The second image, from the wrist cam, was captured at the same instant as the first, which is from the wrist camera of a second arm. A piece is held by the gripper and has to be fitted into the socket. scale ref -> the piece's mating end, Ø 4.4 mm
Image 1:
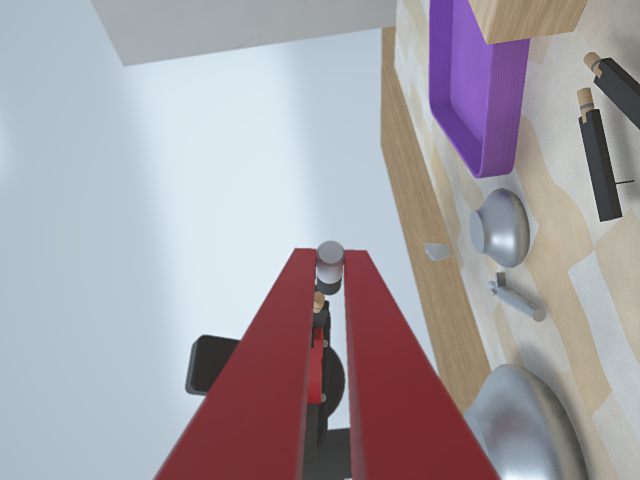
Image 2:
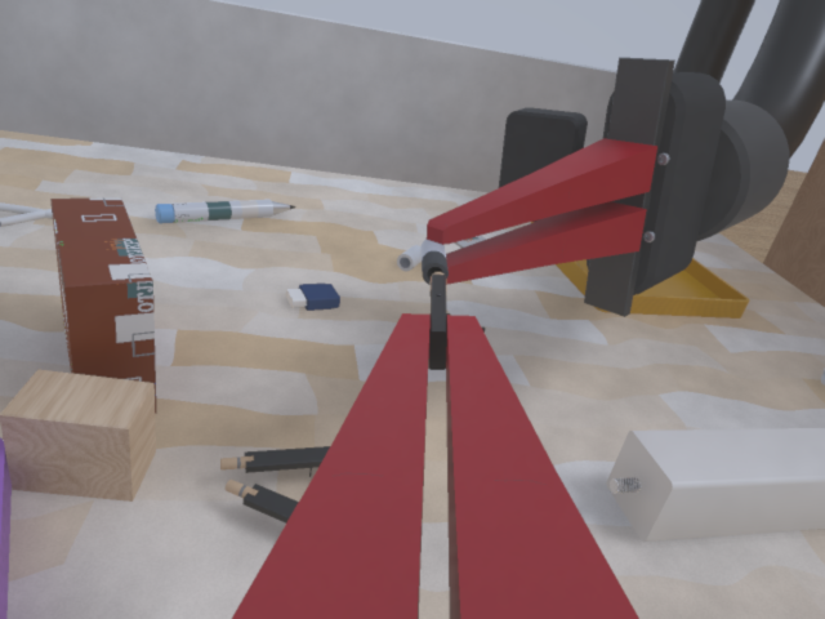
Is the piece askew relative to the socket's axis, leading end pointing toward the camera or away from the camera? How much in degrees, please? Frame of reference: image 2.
away, 4°
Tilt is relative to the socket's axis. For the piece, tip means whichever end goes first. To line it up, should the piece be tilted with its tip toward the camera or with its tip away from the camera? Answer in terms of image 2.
Tilt it 4° with its tip toward the camera.
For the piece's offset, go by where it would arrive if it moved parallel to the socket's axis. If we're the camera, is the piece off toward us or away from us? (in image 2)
toward us
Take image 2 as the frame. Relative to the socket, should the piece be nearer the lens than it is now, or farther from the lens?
Farther
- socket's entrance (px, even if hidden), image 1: [328, 284]
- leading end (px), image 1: [318, 297]
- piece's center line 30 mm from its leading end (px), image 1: [313, 319]
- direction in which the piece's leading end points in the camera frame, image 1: [0.07, -0.39, -0.92]
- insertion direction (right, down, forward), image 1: [0.00, -0.44, -0.90]
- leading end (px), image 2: [438, 279]
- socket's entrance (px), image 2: [435, 274]
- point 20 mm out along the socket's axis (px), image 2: [437, 301]
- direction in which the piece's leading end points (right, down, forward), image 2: [0.04, -0.35, 0.94]
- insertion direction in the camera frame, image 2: [0.00, -0.41, 0.91]
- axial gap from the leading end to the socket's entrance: 1.21 cm
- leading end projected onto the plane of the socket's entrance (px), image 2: [436, 264]
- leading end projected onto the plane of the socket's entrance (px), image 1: [318, 284]
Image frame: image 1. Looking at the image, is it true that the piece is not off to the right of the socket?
Yes
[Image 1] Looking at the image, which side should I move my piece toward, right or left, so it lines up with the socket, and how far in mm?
Right, 3.1 mm
